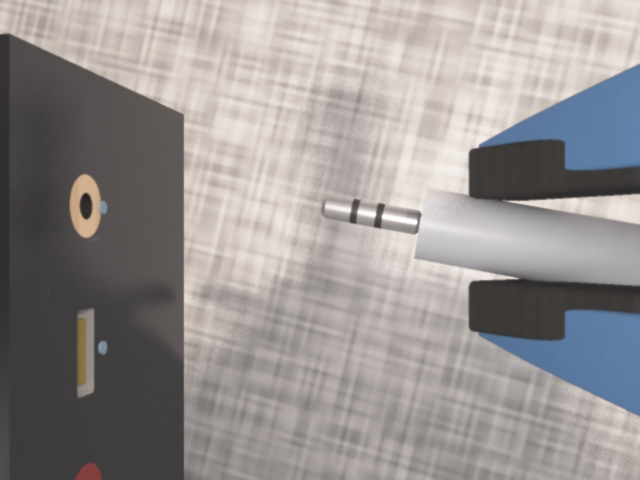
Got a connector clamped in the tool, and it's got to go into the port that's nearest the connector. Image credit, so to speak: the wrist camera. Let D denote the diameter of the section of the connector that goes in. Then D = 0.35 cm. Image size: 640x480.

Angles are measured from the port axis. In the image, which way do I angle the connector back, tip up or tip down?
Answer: Tip down

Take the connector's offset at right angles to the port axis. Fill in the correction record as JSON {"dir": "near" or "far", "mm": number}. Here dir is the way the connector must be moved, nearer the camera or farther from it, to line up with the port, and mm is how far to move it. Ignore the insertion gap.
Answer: {"dir": "near", "mm": 4.6}
